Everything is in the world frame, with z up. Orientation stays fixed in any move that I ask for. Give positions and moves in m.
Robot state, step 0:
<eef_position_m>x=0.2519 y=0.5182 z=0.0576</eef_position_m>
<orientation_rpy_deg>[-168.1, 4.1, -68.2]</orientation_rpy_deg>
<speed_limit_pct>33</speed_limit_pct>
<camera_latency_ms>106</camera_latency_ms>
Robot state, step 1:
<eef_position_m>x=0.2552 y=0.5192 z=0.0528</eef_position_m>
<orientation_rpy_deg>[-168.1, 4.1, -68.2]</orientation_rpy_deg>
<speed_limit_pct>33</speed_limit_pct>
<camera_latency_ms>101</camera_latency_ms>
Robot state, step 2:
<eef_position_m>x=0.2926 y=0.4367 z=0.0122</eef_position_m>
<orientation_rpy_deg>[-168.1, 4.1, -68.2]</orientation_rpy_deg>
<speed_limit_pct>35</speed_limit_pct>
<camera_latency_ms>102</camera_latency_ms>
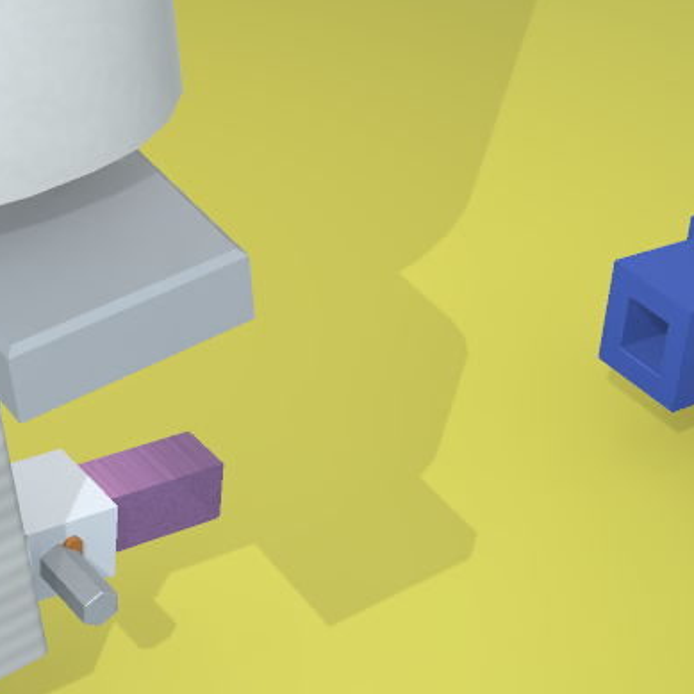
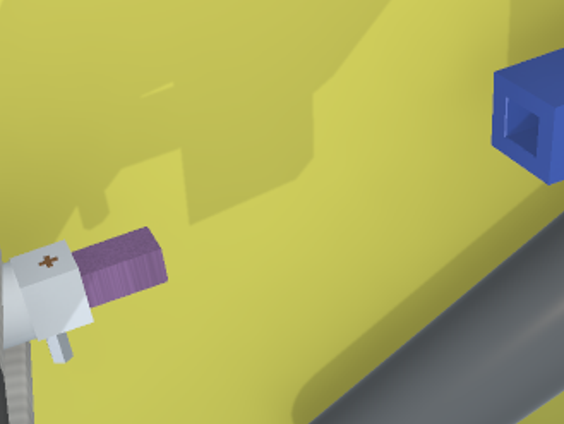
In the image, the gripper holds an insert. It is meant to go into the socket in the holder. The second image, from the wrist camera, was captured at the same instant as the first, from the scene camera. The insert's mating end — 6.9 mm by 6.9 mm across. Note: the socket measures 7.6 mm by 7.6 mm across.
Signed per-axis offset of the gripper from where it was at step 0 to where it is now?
x=0.0407 y=-0.0815 z=-0.0454
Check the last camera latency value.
102 ms
